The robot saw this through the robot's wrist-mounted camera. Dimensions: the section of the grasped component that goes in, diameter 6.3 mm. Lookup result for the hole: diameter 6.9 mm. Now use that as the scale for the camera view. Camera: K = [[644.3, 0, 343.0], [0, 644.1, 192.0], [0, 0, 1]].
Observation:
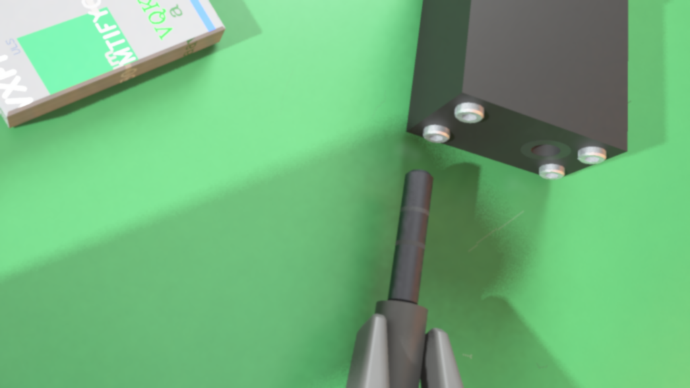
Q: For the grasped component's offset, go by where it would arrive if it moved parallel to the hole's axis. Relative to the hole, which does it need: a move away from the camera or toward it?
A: away

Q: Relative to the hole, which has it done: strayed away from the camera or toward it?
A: toward

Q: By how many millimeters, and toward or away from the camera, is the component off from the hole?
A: 15 mm toward the camera.

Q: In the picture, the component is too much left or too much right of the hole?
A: Too much left

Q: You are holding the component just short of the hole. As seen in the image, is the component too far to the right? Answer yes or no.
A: No

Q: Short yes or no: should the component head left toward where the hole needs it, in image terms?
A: No
